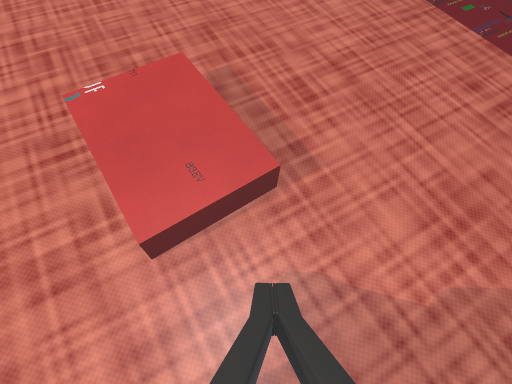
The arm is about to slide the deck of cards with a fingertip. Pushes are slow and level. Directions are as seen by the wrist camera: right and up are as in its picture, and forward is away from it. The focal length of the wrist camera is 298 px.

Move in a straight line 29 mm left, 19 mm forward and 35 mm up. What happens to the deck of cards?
It slides along with almost no turn.
